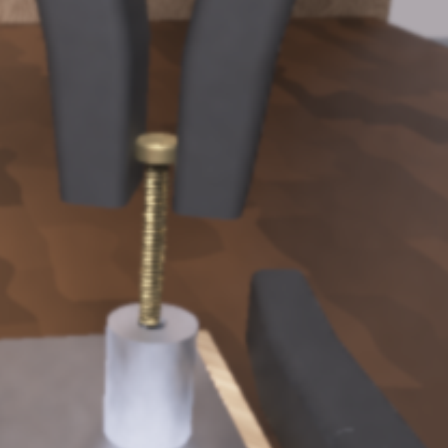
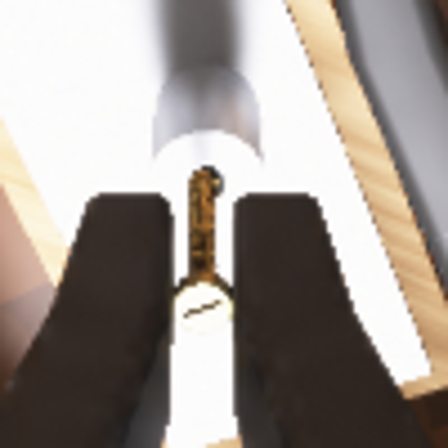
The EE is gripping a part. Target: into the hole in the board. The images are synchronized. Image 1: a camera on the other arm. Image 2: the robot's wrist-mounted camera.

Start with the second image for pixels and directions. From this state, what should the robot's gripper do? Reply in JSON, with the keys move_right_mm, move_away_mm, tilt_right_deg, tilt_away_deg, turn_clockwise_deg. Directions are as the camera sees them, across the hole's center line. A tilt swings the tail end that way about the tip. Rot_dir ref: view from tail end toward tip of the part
{"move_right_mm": 0.5, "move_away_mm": 0.3, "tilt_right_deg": 0, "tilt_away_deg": 0, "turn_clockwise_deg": 0}
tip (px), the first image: [149, 320]
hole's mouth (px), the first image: [152, 322]
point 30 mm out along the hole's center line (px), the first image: [165, 94]
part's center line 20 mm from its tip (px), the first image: [157, 174]
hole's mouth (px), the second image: [207, 183]
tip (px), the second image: [202, 181]
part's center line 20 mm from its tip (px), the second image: [202, 283]
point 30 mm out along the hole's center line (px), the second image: [208, 345]
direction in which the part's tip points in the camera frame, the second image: [0.00, -0.54, 0.84]
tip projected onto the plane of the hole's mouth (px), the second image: [202, 181]
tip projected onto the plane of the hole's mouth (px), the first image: [149, 321]
